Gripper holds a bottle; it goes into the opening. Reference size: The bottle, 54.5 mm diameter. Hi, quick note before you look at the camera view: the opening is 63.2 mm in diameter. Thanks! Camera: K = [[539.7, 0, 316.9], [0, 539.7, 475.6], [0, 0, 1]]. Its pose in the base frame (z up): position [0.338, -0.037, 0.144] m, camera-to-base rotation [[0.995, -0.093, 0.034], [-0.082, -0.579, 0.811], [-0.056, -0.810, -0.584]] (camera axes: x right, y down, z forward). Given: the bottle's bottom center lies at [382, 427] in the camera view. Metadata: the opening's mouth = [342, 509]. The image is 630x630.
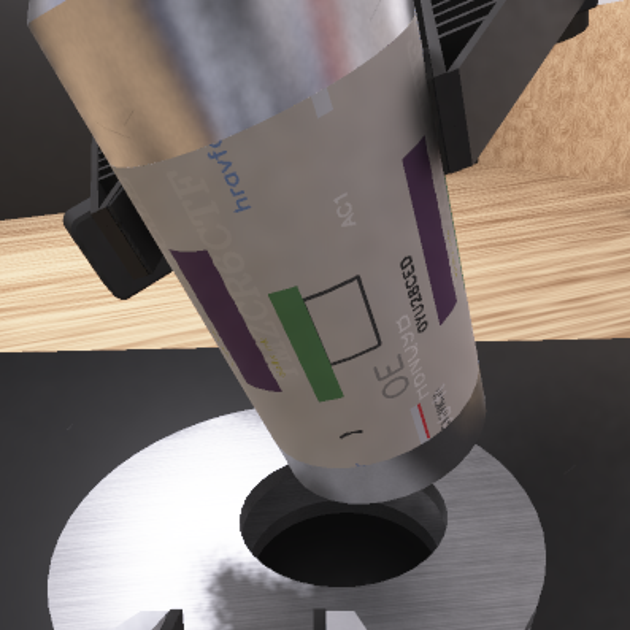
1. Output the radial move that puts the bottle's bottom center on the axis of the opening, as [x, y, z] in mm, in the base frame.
[-11.8, 2.4, 0.0]

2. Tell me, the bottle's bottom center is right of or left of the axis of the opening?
Right

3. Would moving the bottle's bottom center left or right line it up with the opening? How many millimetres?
12.0 mm left

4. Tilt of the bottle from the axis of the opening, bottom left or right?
Right

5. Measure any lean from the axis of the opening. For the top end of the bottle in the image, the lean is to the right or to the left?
left

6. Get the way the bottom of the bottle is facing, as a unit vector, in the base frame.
[0.31, 0.17, -0.94]

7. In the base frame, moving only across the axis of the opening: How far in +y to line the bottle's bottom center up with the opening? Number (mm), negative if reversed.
2.4

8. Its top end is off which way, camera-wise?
Toward the camera.

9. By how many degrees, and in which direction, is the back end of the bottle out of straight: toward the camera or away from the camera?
13°, toward the camera
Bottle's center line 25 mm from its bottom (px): [355, 355]
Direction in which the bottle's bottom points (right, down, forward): [0.35, 0.63, 0.69]
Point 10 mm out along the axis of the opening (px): [341, 483]
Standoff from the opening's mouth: 29.3 mm
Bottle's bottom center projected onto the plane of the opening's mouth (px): [381, 511]
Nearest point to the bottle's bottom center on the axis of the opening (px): [338, 427]
